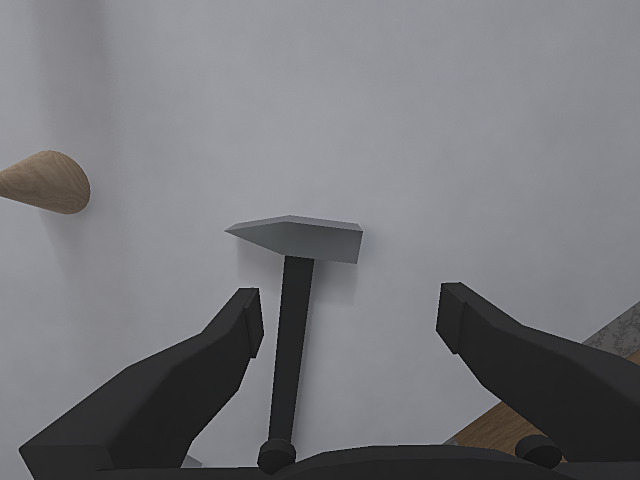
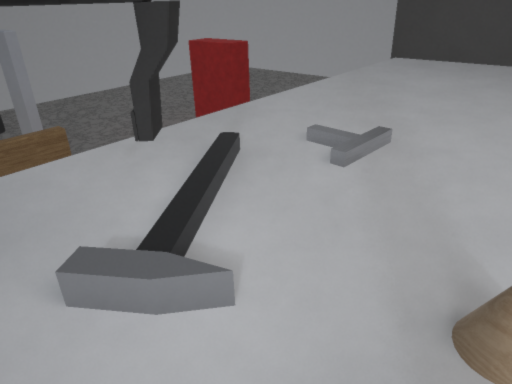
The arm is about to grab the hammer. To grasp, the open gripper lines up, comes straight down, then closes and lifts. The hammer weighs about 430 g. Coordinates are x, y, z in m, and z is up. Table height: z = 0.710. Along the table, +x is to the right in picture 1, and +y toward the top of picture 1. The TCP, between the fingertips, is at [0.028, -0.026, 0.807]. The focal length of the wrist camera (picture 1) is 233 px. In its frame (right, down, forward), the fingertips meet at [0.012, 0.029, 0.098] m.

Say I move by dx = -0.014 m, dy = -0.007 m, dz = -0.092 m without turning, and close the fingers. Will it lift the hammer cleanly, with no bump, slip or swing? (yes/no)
yes

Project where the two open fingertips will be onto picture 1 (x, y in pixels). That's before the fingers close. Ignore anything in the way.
[272, 254] and [364, 252]
